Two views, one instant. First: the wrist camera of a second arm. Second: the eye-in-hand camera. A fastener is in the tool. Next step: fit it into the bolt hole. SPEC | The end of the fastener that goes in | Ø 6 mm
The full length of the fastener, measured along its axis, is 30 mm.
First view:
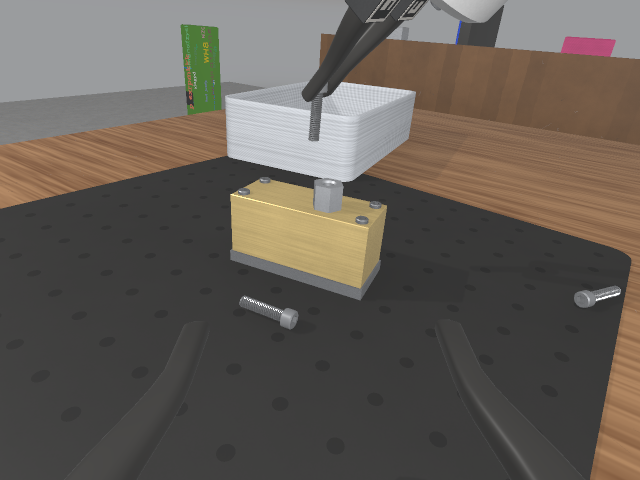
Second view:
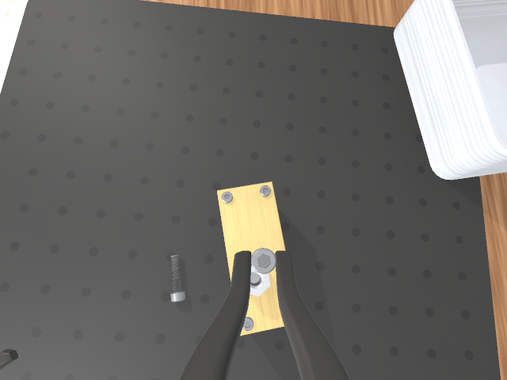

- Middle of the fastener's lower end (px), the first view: [313, 140]
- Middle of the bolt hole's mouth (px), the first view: [328, 183]
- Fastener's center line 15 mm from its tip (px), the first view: [316, 111]
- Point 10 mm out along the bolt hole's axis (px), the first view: [330, 165]
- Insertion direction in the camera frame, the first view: [-0.06, 0.89, 0.45]
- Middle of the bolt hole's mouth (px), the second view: [255, 280]
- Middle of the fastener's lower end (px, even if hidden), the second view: [258, 257]
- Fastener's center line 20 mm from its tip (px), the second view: [261, 259]
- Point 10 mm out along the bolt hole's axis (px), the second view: [256, 281]
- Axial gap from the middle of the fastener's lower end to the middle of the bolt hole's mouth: 21 mm
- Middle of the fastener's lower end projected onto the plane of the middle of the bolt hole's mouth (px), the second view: [256, 256]
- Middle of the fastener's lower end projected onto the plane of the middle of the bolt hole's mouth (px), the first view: [311, 177]
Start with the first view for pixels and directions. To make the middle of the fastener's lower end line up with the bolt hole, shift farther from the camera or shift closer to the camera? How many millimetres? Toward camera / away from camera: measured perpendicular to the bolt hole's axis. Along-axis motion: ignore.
7 mm closer
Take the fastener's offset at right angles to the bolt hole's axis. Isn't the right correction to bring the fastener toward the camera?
Yes
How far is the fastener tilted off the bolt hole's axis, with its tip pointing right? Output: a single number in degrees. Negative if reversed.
-2
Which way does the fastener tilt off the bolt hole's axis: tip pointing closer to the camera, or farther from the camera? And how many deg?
0°
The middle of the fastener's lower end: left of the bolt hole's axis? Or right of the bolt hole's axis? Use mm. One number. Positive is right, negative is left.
-10
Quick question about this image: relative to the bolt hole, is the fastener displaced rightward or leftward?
It's displaced leftward.
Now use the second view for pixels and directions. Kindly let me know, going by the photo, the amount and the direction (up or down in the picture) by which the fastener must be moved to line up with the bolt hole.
Down, 12 mm
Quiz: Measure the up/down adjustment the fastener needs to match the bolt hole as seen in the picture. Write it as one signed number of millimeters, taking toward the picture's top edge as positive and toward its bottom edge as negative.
-12 mm
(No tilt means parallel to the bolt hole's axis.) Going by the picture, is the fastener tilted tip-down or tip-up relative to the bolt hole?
tip-up
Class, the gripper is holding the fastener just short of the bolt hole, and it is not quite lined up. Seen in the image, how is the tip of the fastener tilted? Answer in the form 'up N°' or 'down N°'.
up 2°
